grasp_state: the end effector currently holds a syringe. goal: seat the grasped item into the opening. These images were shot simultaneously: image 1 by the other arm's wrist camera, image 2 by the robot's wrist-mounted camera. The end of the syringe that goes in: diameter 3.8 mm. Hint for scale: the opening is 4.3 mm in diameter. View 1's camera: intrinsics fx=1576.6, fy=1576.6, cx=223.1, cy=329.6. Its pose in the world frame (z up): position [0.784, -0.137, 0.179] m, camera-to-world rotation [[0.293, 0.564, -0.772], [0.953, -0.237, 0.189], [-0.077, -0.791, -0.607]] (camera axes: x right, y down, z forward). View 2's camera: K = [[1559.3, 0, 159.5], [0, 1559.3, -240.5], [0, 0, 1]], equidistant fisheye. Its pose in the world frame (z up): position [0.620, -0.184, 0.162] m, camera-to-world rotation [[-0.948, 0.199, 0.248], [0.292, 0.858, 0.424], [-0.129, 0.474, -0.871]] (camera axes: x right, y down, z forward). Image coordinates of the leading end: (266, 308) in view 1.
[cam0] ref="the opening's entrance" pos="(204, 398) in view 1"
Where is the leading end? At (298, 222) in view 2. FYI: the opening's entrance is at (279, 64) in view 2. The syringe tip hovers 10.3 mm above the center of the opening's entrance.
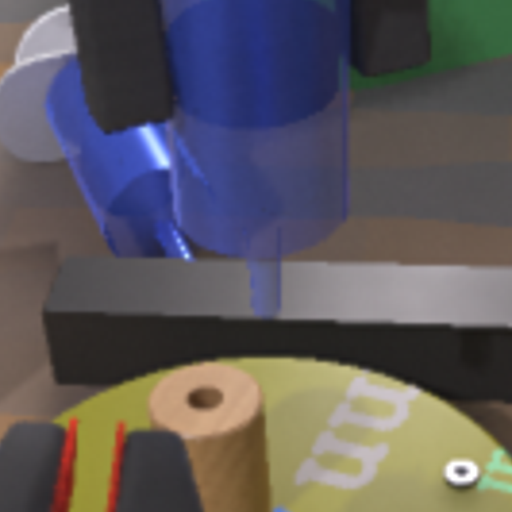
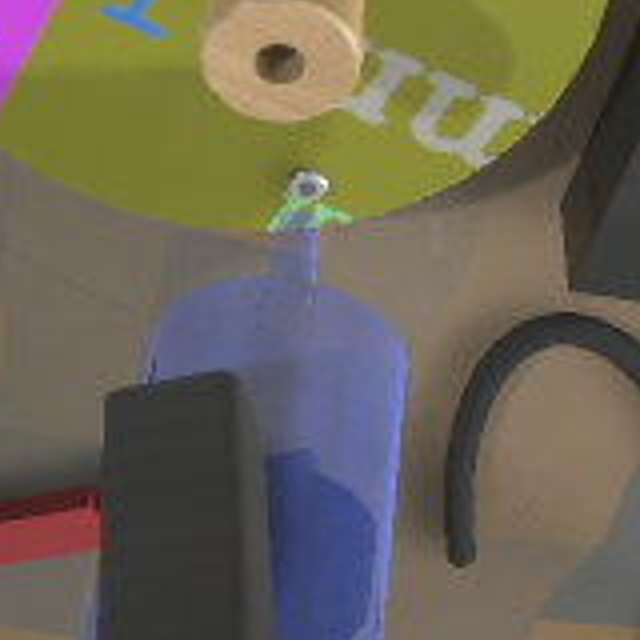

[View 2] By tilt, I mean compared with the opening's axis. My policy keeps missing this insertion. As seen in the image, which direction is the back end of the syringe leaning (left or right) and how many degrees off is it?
Left, 2 degrees

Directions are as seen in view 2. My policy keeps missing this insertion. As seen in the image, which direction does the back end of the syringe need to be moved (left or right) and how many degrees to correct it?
Right, 2 degrees

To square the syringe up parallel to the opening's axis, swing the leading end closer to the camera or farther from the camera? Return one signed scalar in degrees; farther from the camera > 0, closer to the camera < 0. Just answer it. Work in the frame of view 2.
1

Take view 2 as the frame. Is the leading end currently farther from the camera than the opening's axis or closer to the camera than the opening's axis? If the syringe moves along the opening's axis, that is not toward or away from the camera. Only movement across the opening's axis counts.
farther

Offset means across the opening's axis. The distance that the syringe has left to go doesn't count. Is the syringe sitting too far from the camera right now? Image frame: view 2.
Yes

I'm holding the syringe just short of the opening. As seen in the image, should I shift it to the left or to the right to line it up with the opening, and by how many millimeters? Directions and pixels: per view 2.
To the left, 2.8 mm

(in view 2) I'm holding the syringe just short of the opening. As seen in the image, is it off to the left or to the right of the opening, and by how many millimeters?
To the right, 2.8 mm
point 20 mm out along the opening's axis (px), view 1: (189, 256)
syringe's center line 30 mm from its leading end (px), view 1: (255, 77)
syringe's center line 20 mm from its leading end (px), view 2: (268, 420)
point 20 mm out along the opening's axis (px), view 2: (259, 238)
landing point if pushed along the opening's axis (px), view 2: (306, 136)
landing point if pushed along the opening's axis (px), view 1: (272, 379)
